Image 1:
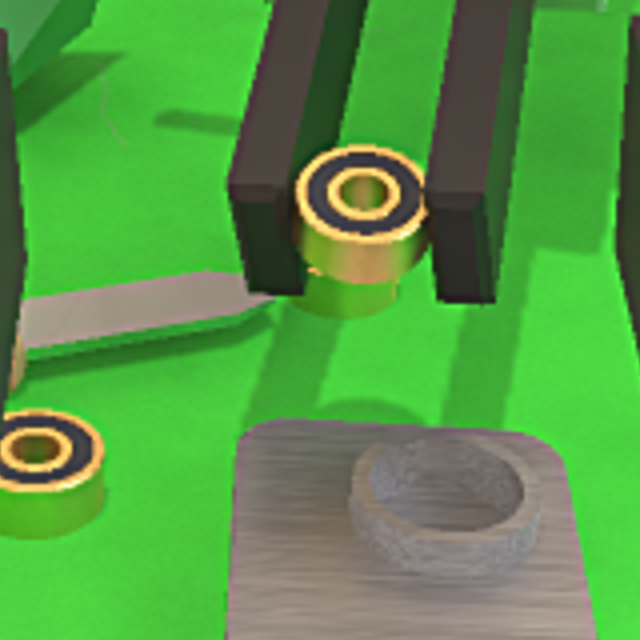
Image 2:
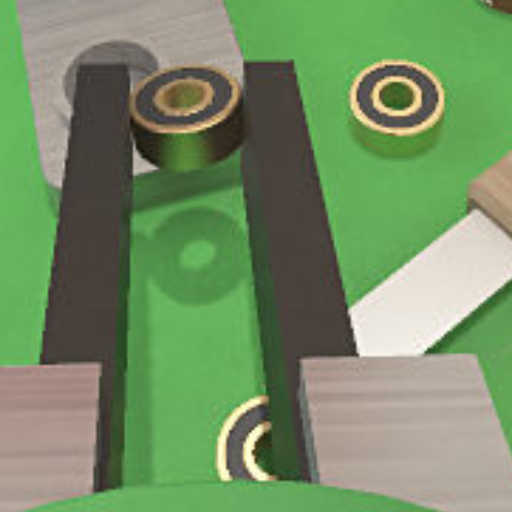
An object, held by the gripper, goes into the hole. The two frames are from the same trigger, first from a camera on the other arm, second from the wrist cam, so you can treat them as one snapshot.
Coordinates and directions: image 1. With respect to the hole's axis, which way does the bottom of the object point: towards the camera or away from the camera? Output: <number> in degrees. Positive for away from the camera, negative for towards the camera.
+16.8

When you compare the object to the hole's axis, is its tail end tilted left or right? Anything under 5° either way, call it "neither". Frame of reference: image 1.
neither

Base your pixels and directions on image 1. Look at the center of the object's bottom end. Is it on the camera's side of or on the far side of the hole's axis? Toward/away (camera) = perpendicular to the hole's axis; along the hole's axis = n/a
Far side

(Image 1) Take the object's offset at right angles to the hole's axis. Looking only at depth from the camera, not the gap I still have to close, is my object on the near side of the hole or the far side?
It's on the far side.
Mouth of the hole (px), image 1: (447, 484)
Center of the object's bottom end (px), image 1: (362, 233)
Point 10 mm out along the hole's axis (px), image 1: (454, 419)
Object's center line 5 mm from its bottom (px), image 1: (363, 208)
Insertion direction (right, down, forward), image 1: [-0.07, 0.93, 0.36]
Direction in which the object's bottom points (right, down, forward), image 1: [-0.02, 0.79, 0.61]
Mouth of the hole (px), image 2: (111, 78)
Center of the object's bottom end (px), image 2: (190, 133)
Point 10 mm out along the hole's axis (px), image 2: (102, 47)
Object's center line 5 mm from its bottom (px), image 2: (186, 110)
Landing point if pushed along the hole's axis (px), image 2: (203, 191)
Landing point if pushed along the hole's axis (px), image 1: (352, 347)

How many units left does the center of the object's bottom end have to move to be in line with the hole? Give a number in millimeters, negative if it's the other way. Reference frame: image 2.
+11.6

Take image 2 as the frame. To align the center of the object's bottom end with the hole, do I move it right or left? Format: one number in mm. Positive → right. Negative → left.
-11.6
